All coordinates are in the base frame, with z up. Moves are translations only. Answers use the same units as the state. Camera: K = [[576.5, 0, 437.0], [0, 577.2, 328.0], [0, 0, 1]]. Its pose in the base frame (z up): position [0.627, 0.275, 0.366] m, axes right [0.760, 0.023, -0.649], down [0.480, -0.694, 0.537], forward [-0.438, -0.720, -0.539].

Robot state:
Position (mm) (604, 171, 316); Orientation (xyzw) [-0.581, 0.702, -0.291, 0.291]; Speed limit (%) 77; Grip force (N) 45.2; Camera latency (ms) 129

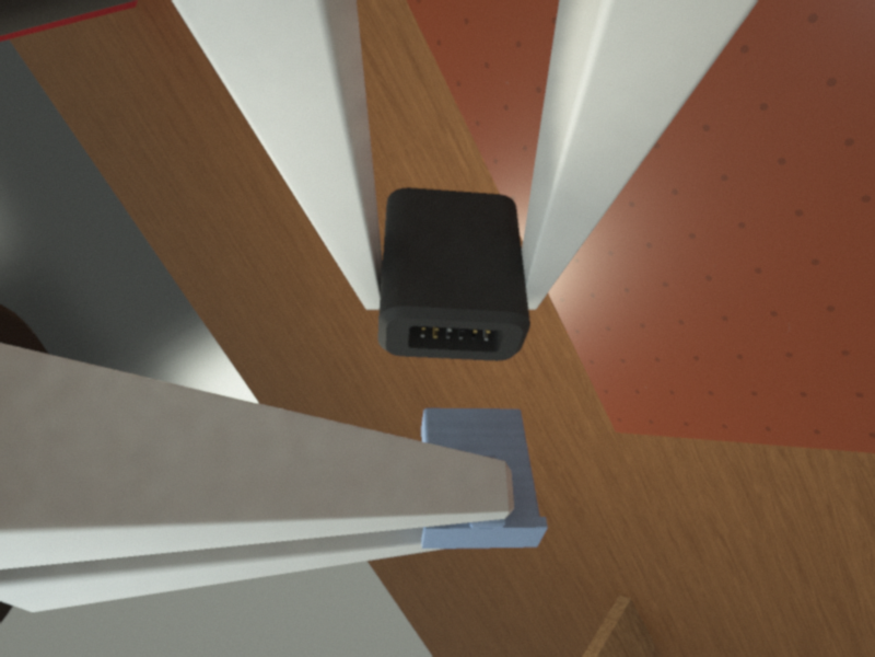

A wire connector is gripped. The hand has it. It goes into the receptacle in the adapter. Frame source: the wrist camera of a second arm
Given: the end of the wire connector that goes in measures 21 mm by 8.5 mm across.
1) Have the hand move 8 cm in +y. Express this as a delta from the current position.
(0, 80, 0)
